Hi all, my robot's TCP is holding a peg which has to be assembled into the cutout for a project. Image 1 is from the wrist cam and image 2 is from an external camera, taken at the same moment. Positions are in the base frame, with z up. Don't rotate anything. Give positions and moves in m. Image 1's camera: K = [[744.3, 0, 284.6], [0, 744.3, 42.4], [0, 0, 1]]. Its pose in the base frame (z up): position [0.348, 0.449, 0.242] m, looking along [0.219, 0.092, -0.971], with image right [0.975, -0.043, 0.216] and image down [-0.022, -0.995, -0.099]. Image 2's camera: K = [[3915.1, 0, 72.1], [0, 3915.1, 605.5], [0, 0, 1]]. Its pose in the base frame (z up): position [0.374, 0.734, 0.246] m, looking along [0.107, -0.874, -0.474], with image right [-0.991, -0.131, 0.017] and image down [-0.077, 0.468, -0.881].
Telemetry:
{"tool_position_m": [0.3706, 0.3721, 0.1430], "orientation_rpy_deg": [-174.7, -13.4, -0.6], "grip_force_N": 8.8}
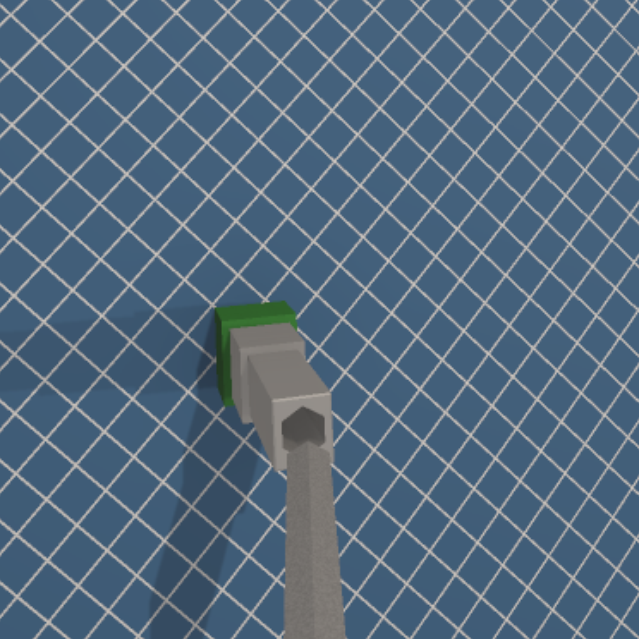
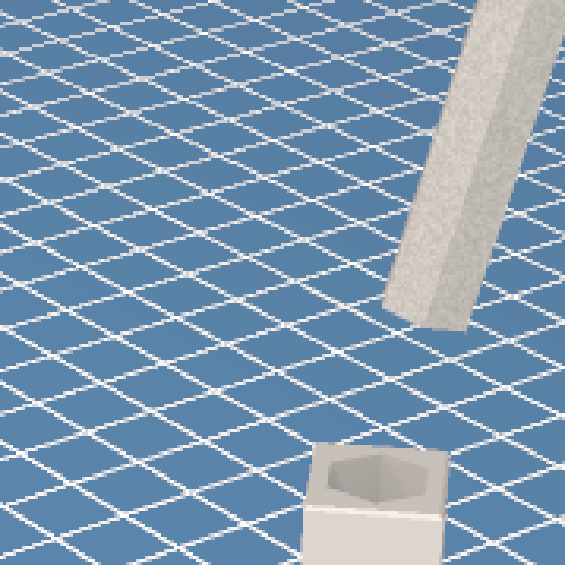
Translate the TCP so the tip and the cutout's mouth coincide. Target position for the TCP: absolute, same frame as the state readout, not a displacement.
[0.3742, 0.3704, 0.1236]

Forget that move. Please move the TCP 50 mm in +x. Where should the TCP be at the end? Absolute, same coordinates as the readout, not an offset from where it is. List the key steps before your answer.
Now at [0.3706, 0.3721, 0.1430]
Move by [0.0500, 0.0000, 0.0000]
x: 0.3706 + 0.0500 = 0.4206
y: 0.3721 + 0.0000 = 0.3721
z: 0.1430 + 0.0000 = 0.1430
=> [0.4206, 0.3721, 0.1430]
